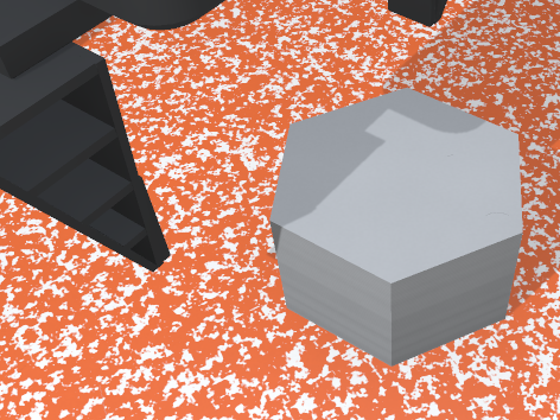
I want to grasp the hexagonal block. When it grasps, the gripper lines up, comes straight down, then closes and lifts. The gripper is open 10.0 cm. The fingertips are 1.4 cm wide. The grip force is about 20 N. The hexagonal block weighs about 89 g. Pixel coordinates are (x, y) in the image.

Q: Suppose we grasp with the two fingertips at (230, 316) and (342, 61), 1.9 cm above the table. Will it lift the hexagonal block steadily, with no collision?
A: No.
